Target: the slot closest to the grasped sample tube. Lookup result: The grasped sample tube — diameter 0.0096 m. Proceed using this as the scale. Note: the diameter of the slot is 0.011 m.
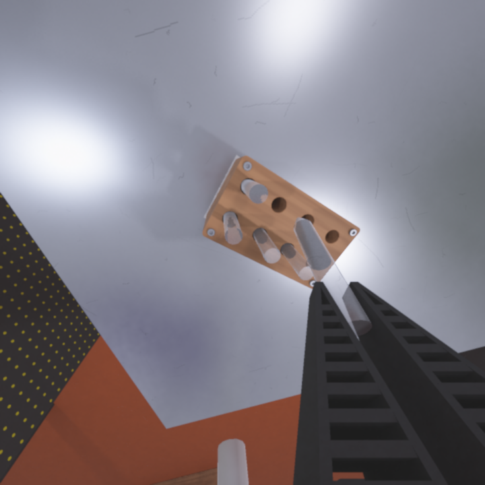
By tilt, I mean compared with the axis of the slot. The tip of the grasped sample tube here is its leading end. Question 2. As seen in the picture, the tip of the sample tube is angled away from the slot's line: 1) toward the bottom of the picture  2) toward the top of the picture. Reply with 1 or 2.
2

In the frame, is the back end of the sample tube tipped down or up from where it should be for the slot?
down

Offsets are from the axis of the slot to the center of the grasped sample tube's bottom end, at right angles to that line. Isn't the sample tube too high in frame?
No

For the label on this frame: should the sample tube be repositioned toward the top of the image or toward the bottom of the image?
Top

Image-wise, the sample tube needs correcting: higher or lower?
Higher

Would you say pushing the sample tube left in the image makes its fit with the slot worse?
No

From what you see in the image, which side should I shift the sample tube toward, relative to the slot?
The left

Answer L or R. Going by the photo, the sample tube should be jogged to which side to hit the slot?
L

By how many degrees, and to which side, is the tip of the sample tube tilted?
4.9° to the right
